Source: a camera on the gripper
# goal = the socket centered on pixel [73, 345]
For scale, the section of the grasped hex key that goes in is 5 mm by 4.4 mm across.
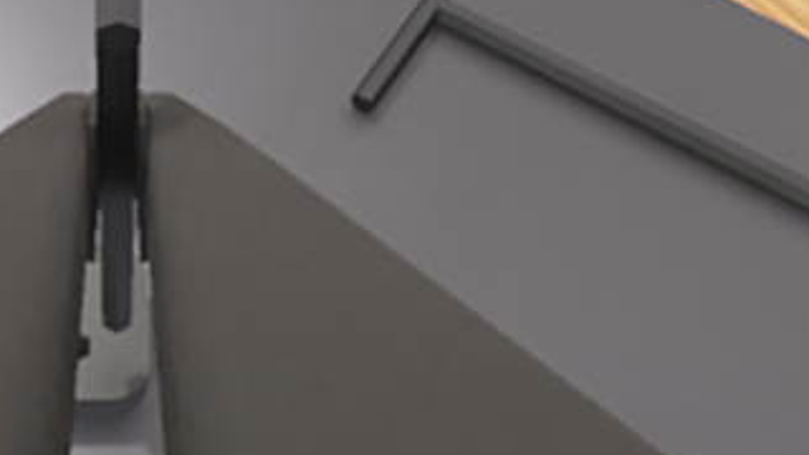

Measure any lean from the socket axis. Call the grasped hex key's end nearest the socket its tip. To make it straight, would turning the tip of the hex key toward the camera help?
Yes
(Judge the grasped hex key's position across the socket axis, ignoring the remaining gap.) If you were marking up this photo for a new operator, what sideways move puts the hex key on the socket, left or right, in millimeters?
Left, 6.7 mm
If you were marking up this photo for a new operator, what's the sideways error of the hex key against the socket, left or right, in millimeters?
Right, 6.7 mm
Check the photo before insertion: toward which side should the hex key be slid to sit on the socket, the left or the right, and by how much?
The left, 6.7 mm
